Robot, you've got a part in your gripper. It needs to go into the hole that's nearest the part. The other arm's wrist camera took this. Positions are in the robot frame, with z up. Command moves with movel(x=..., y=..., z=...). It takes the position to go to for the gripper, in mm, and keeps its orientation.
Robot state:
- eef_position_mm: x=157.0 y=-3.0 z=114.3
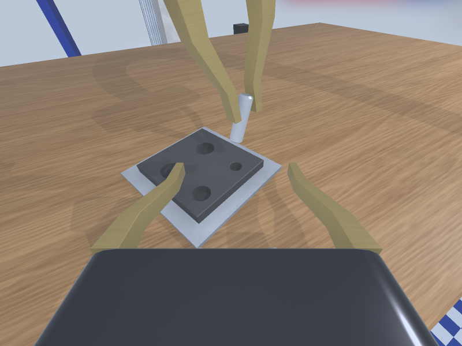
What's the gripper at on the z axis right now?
114.3

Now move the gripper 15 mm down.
movel(x=157.0, y=-3.0, z=99.3)
